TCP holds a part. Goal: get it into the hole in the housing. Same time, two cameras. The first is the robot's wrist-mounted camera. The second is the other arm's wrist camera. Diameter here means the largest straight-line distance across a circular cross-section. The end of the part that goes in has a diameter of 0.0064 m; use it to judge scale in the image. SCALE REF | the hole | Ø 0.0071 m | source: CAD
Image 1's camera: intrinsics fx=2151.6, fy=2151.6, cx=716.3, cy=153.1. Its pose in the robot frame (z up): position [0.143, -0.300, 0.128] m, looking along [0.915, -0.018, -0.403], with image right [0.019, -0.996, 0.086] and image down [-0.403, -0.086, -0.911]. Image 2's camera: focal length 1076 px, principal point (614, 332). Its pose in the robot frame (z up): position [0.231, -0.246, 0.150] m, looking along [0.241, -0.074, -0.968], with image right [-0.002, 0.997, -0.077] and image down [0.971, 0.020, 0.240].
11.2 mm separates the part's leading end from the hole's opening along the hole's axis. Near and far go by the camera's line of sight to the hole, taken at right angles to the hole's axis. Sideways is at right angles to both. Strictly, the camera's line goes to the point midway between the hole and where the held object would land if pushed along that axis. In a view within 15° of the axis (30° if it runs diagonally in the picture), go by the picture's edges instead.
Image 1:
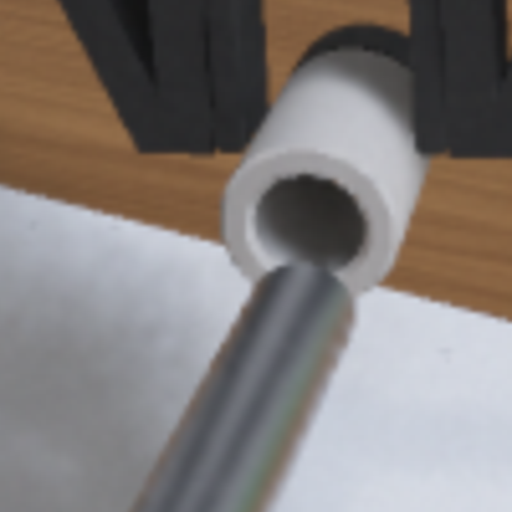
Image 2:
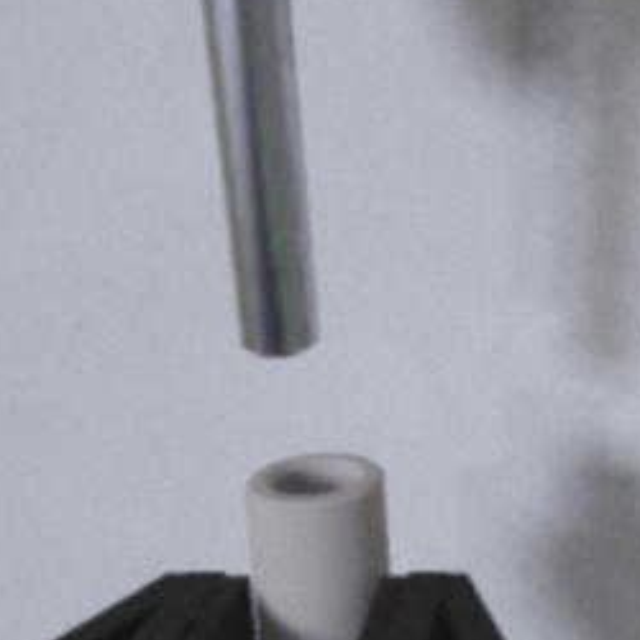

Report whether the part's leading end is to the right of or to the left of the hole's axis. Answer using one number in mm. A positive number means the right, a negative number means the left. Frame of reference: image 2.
-1.8
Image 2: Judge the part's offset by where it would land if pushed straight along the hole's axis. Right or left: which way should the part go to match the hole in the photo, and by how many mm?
Right, 1.8 mm
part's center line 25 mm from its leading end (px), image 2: (248, 31)
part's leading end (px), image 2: (281, 348)
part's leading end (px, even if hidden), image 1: (304, 309)
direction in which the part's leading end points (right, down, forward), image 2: [0.00, 0.95, 0.31]
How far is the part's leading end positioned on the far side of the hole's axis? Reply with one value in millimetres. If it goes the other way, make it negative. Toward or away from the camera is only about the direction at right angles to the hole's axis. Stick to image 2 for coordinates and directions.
0.6
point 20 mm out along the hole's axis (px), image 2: (296, 242)
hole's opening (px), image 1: (308, 229)
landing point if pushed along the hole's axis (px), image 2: (292, 475)
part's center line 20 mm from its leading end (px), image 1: (225, 469)
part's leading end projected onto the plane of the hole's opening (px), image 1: (338, 229)
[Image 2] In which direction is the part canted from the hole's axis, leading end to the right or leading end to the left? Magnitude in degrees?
right, 1 degree
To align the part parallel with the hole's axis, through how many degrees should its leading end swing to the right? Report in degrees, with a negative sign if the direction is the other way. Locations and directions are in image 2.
-1
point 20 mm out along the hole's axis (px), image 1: (238, 380)
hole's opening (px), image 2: (315, 475)
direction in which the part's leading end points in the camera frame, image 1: [0.01, -0.33, 0.94]
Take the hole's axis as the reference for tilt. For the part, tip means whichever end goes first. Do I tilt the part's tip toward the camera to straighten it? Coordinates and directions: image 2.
Yes.
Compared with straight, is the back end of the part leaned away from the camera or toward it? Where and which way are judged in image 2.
Toward the camera
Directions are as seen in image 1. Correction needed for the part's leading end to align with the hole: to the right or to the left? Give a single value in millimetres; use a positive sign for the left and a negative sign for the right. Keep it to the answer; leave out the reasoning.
1.7
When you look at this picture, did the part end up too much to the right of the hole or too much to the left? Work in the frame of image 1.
right
